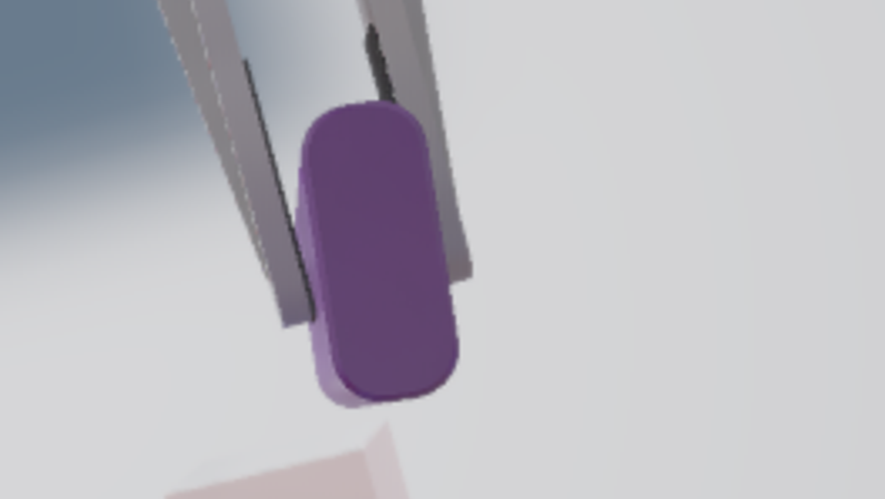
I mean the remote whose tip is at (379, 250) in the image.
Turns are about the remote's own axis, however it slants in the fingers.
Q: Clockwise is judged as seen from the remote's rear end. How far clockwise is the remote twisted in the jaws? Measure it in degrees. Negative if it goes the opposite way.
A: -6

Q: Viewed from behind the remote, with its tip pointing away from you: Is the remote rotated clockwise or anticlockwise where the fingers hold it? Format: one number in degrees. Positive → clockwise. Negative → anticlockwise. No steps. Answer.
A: -6

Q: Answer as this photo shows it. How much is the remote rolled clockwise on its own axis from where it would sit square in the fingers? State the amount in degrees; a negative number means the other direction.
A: 6
